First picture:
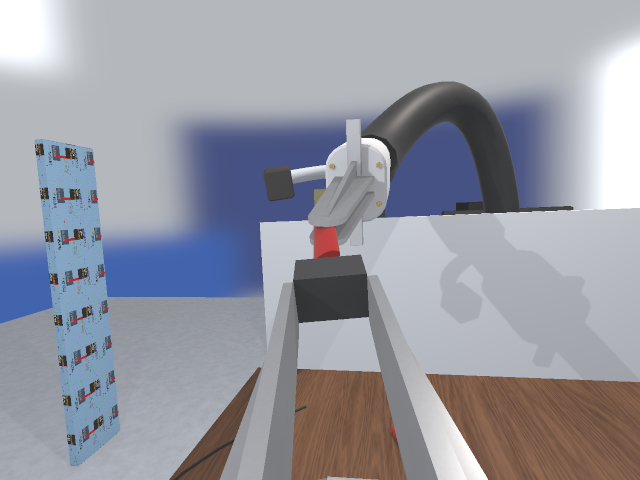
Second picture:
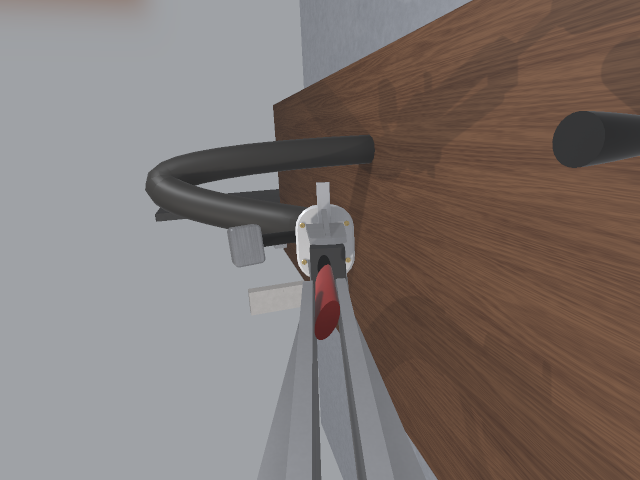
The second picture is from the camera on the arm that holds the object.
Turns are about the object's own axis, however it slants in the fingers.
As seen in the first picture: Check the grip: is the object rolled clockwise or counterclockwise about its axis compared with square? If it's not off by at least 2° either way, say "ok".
counterclockwise
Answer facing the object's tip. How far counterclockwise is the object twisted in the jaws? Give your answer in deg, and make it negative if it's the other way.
28
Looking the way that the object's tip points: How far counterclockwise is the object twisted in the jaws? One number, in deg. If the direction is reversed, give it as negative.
-28
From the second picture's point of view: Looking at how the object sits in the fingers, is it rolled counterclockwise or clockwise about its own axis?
clockwise
